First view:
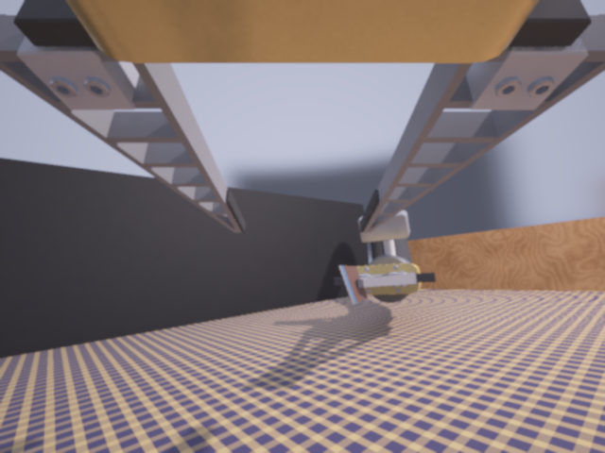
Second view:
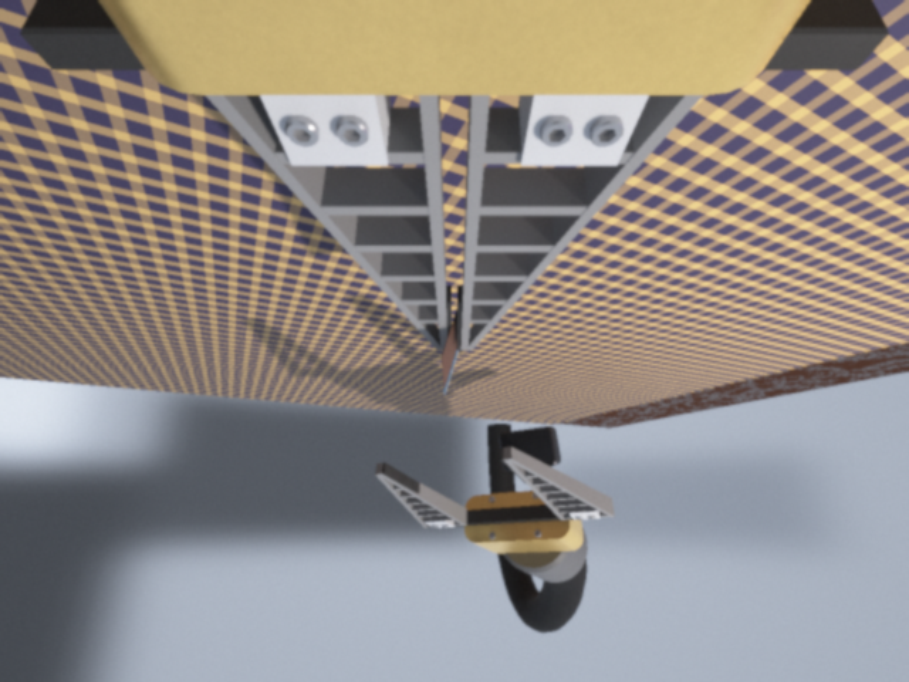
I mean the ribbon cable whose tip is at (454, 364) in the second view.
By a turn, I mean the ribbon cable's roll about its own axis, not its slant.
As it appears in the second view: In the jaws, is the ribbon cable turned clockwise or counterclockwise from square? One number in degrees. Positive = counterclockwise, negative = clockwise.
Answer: -16
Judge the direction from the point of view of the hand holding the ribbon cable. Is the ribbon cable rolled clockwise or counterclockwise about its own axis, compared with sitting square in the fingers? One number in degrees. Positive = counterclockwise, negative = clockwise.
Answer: -16
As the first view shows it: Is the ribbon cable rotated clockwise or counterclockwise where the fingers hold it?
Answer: counterclockwise
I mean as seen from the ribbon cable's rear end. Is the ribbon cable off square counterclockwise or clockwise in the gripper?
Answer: clockwise
